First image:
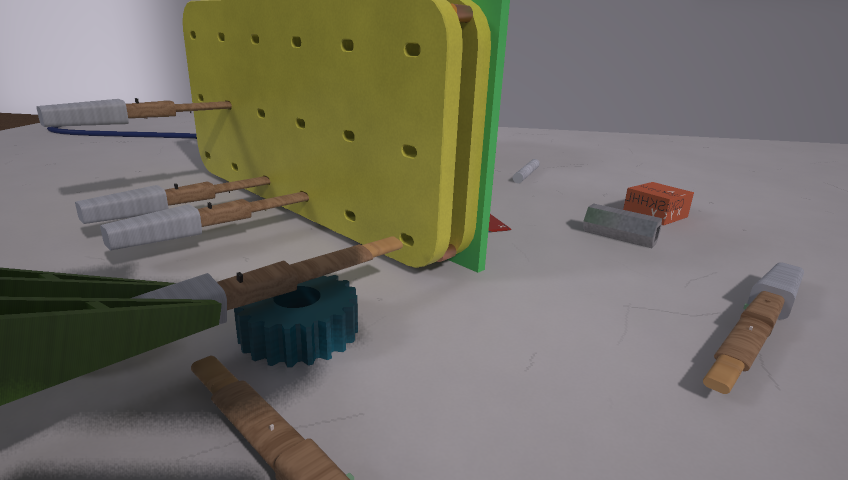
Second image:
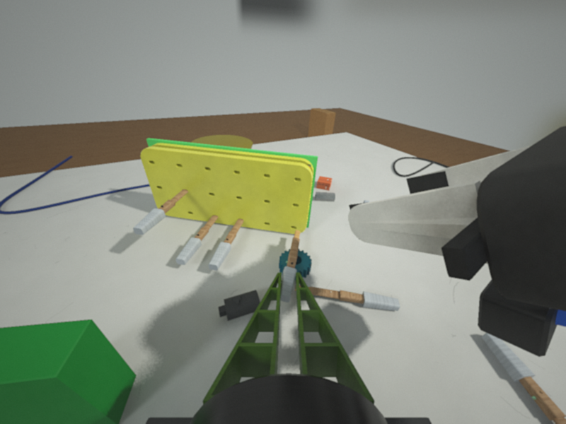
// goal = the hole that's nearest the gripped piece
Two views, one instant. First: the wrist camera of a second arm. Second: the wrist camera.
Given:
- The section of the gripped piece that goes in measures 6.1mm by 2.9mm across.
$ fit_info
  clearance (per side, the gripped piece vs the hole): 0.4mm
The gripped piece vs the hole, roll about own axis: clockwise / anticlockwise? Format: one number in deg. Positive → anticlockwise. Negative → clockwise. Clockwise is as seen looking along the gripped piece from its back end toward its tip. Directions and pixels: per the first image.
-10
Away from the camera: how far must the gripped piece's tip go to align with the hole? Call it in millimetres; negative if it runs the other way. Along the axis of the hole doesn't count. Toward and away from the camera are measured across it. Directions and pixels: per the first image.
7
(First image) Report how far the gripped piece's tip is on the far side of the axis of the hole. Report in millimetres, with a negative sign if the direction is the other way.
-7
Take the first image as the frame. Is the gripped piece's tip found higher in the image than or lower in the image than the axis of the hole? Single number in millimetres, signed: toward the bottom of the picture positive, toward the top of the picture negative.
0
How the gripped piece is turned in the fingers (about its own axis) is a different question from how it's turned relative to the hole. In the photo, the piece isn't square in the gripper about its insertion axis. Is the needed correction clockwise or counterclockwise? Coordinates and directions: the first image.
Counterclockwise
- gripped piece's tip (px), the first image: (396, 242)
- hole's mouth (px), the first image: (406, 239)
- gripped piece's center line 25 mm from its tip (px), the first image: (336, 260)
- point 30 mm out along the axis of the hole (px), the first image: (338, 261)
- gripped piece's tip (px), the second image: (297, 231)
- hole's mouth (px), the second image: (293, 227)
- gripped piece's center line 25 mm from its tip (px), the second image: (295, 245)
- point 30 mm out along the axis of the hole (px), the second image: (289, 243)
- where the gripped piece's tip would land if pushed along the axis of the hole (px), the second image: (298, 226)
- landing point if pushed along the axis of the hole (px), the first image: (418, 235)
